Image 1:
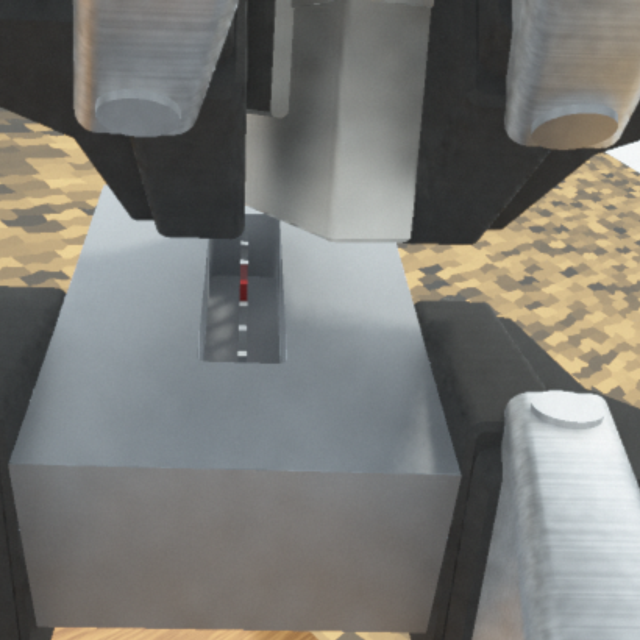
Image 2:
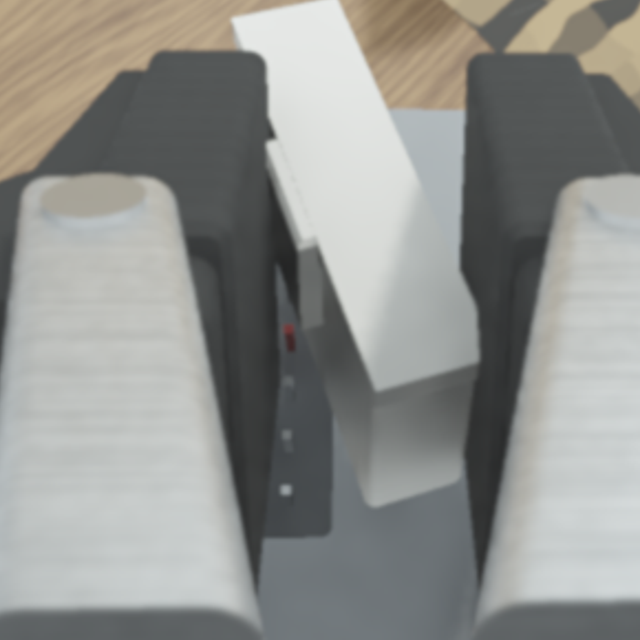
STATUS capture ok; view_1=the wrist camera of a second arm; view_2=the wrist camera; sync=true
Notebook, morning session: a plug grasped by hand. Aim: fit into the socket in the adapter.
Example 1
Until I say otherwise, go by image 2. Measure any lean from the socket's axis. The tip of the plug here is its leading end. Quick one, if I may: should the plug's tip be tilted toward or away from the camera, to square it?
Away

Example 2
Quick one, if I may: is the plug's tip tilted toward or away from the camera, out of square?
Toward

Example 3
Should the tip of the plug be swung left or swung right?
It should be swung right.

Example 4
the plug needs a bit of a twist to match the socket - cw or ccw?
cw

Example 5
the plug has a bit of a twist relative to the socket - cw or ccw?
ccw

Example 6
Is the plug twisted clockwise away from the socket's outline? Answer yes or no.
No

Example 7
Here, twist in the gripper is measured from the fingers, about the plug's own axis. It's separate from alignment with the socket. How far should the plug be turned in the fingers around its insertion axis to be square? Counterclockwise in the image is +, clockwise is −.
-18°

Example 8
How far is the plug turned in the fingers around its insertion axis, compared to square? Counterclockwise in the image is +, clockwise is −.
18°

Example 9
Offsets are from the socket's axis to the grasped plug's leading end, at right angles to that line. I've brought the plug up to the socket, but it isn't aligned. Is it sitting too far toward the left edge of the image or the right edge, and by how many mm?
The right edge, 4.8 mm

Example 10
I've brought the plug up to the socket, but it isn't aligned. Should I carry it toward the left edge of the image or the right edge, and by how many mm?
The left edge, 4.8 mm

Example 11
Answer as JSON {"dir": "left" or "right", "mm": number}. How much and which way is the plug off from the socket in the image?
{"dir": "right", "mm": 4.8}
